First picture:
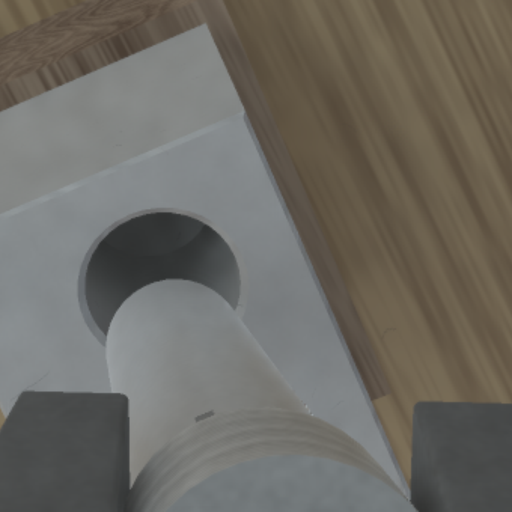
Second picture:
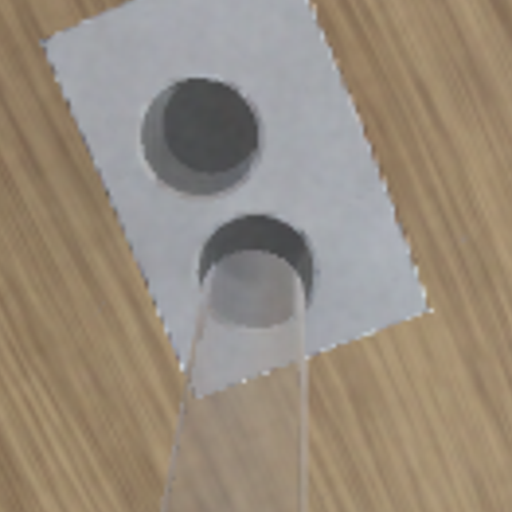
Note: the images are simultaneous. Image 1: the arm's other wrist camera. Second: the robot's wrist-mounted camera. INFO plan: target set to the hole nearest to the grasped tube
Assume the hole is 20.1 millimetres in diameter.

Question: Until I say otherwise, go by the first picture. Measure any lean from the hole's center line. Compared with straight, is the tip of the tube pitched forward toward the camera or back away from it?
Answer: The tip is pitched back away from the camera.
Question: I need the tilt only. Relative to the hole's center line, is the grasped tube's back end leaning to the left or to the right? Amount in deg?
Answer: 3° right
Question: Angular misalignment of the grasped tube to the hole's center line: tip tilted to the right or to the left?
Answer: Left
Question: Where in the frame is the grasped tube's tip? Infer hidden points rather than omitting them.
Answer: [174, 347]
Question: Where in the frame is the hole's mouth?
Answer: [163, 289]
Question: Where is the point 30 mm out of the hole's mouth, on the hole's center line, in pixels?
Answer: [180, 398]
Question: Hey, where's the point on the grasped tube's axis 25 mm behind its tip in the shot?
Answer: [195, 395]
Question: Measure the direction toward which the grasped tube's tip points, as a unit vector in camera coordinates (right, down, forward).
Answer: [0.01, 0.02, 1.00]
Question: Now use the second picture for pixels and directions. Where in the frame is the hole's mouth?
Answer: [255, 273]
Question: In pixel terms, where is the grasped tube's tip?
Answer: [252, 294]
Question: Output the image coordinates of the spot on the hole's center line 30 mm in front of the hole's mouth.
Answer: [253, 316]
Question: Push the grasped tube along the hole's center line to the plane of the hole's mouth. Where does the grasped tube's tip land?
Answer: [254, 272]
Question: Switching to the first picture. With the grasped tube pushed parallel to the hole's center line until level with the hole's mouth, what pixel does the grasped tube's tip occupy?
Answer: [165, 290]
